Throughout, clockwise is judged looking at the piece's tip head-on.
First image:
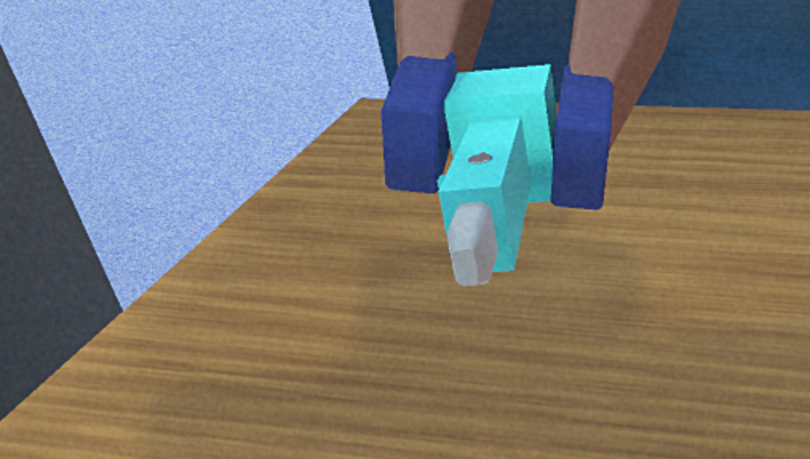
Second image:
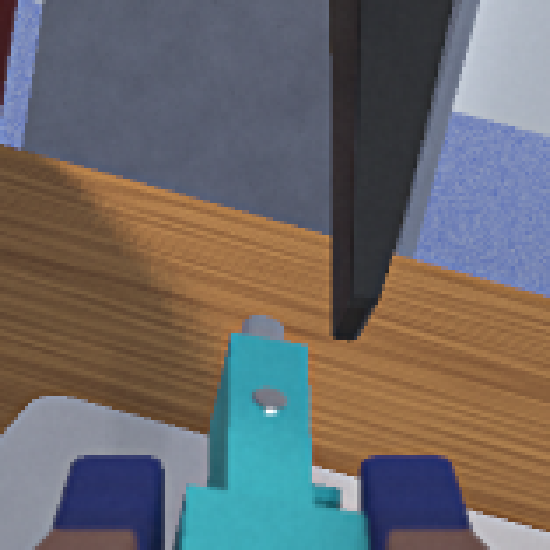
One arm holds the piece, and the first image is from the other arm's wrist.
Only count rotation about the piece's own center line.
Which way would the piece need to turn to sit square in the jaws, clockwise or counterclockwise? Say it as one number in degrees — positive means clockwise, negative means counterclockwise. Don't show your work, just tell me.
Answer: 12
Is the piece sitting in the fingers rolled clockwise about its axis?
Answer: no
